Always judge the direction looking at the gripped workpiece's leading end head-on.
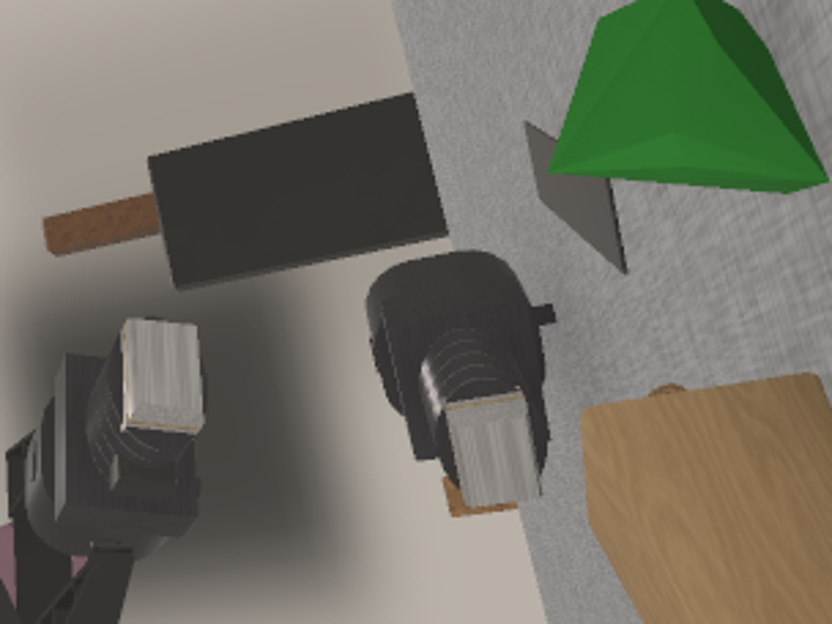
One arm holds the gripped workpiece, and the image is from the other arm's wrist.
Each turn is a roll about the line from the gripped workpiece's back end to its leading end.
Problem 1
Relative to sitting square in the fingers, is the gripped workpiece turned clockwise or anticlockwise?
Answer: clockwise
